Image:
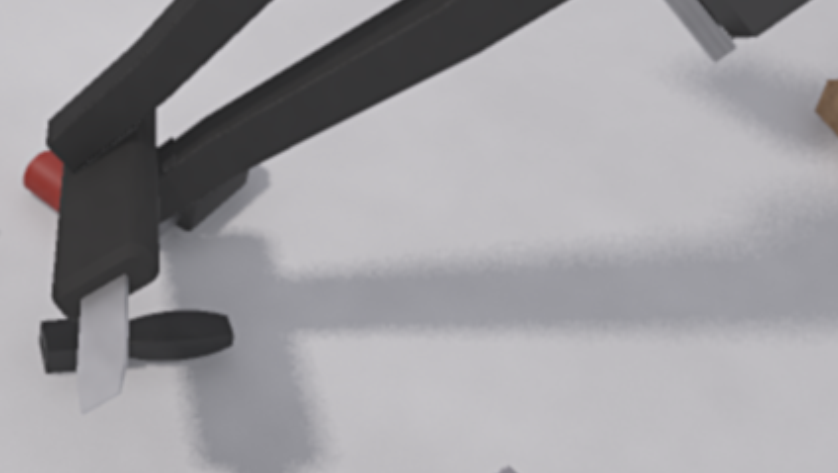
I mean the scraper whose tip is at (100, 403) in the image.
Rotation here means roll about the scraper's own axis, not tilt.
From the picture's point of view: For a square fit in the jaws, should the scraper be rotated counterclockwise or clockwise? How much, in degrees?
Counterclockwise, 6 deg
